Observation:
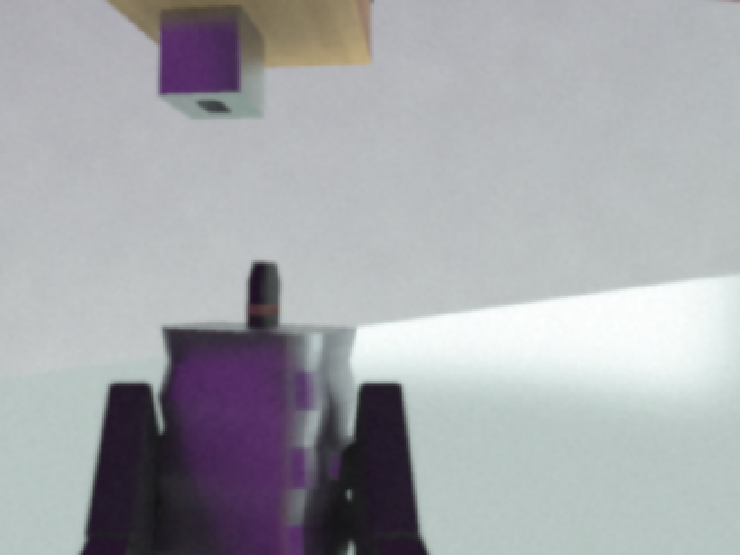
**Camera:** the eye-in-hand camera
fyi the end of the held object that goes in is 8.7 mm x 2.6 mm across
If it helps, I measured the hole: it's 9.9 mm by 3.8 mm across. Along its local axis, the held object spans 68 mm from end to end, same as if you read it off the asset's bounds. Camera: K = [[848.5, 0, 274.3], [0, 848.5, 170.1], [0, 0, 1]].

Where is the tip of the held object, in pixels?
(265, 262)

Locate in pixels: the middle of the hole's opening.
(214, 106)

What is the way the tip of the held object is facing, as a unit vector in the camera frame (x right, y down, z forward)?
[0.03, -0.99, 0.14]

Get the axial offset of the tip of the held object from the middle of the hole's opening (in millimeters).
22.4

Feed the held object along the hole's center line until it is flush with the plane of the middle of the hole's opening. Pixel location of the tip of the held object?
(266, 96)

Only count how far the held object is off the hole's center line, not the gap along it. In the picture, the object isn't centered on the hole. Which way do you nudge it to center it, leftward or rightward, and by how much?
Leftward, 7.3 mm

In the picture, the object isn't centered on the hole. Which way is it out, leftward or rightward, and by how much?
Rightward, 7.3 mm

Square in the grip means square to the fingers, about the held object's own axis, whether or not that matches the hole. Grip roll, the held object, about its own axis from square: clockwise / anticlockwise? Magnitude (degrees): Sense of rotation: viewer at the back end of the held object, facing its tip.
17° anticlockwise

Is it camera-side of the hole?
Yes.

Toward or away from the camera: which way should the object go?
Away from the camera

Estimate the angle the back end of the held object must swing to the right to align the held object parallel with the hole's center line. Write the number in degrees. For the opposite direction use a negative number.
+1

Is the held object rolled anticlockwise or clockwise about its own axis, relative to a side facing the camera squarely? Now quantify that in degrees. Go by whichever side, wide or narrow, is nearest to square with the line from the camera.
18° anticlockwise

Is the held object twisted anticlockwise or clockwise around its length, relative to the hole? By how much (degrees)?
6° anticlockwise
